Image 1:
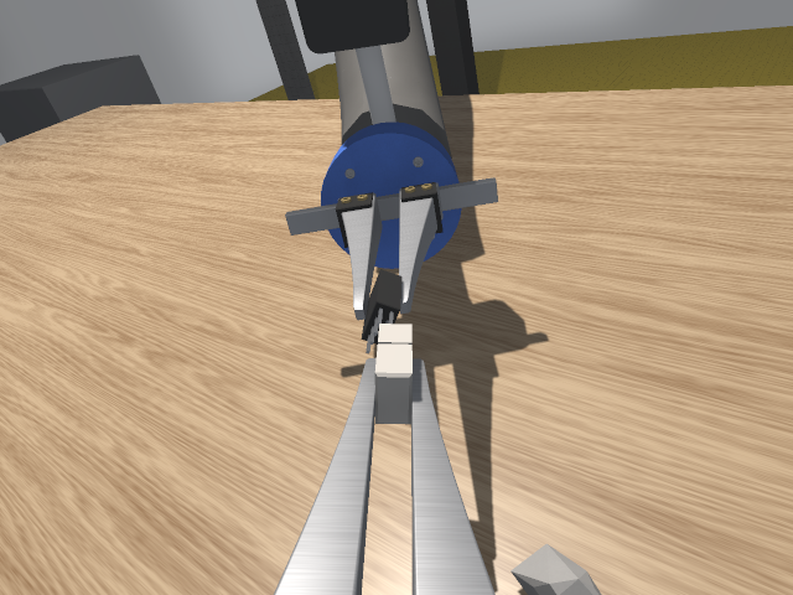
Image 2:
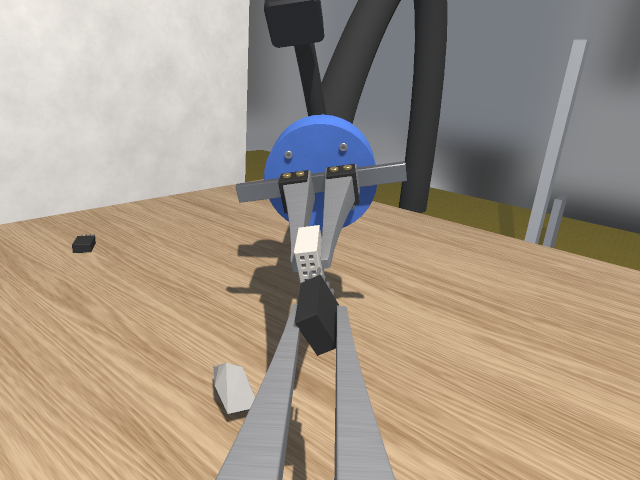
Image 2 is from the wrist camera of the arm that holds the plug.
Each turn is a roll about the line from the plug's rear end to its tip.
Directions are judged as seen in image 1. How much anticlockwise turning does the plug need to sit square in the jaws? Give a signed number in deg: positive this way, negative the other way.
30
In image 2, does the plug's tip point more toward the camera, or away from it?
Away
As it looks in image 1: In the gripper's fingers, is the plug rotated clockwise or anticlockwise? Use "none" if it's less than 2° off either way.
Clockwise
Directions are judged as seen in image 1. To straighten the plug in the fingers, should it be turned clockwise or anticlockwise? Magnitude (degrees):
30° anticlockwise
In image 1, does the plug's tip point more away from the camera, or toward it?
Toward
